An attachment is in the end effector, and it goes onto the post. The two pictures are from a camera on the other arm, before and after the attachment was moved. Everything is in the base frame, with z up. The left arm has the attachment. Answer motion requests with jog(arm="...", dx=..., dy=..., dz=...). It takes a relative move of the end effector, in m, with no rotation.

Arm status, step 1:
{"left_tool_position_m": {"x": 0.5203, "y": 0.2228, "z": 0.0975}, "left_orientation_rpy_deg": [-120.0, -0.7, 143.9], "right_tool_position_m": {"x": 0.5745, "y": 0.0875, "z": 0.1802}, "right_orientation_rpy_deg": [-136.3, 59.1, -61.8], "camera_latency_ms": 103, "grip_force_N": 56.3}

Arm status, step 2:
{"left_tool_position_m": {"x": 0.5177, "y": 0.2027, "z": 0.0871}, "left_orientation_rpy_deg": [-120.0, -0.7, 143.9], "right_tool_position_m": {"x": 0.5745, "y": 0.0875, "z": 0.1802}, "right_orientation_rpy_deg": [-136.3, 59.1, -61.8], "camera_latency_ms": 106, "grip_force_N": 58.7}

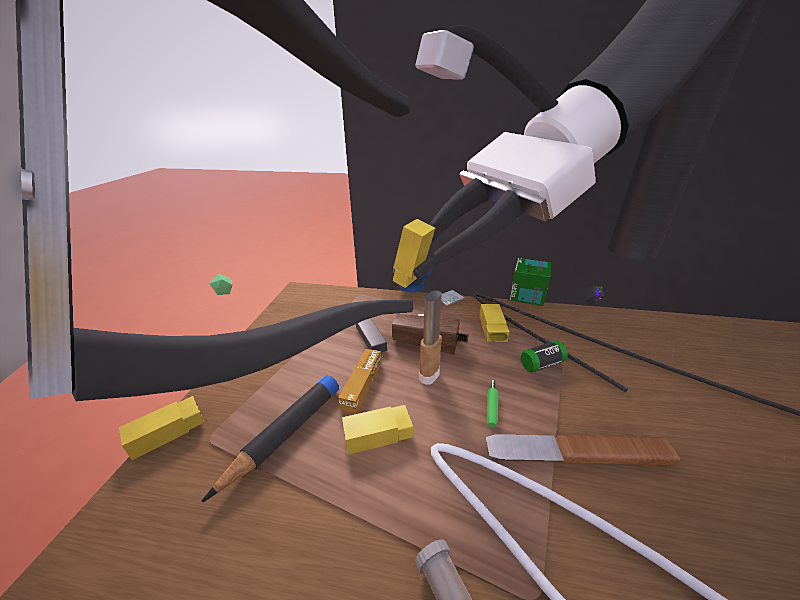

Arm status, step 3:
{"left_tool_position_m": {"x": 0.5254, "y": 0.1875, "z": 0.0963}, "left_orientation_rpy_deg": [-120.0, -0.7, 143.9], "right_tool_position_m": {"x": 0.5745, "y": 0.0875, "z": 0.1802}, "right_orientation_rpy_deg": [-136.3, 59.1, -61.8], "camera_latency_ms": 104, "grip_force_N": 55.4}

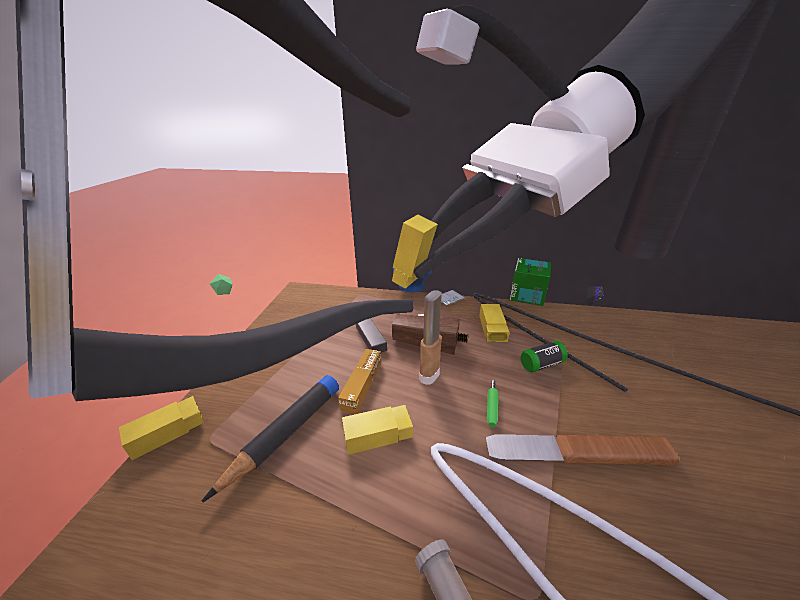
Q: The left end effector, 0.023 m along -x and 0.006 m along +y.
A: jog(arm="left", dx=-0.0230, dy=0.0060, dz=0.0000)
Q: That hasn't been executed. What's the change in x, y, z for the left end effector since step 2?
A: {"x": 0.0077, "y": -0.0152, "z": 0.0092}
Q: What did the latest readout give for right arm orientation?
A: [-136.3, 59.1, -61.8]
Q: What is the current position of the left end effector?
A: {"x": 0.5254, "y": 0.1875, "z": 0.0963}
